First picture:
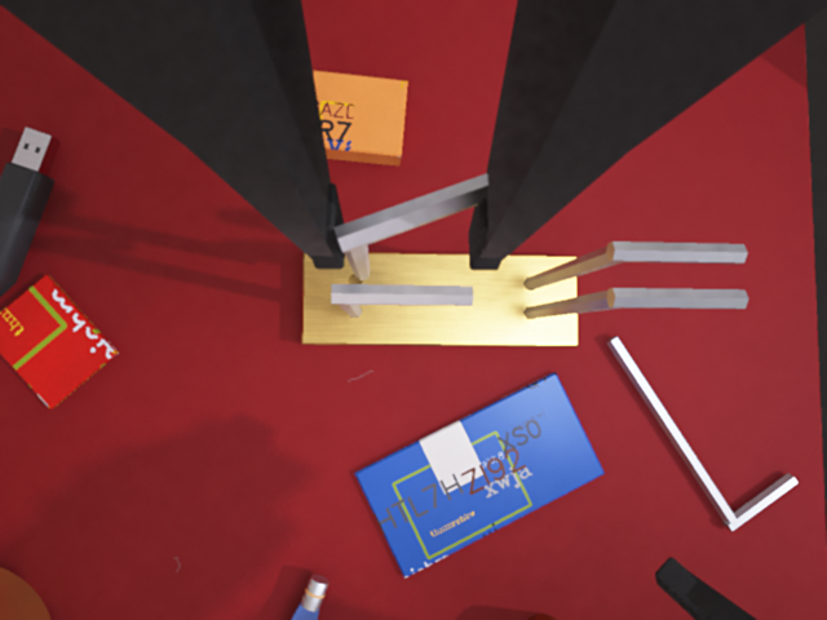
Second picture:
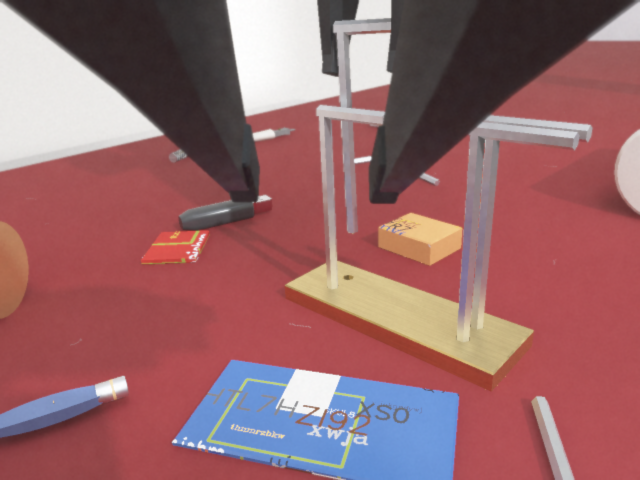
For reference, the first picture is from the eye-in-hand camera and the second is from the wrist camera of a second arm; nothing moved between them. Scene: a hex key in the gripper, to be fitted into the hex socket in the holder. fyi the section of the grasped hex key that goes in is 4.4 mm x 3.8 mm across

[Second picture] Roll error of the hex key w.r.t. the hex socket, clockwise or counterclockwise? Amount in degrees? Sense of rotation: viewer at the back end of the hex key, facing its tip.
21 degrees counterclockwise
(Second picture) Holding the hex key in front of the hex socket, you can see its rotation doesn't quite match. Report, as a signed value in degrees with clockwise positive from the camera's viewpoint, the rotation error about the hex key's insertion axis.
-21 degrees
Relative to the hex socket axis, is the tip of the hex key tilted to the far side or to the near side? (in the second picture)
far side
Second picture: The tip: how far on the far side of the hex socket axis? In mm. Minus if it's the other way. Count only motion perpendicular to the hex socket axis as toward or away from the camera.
-1.6
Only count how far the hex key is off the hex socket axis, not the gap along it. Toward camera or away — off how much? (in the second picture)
1.6 mm toward the camera.
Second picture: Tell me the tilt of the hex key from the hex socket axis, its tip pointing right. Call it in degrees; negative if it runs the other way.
1
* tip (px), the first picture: [362, 273]
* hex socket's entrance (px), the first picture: [355, 281]
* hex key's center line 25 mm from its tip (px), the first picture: [360, 264]
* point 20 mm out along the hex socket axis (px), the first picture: [352, 274]
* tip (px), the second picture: [352, 231]
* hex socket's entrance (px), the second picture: [348, 277]
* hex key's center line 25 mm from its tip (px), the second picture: [349, 169]
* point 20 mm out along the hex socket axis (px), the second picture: [346, 232]
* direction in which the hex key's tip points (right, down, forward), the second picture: [0.07, 0.90, 0.43]
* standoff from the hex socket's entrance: 20.9 mm
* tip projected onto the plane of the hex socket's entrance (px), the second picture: [353, 279]
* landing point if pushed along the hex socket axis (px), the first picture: [364, 280]
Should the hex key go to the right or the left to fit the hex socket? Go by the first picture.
It should go to the left.
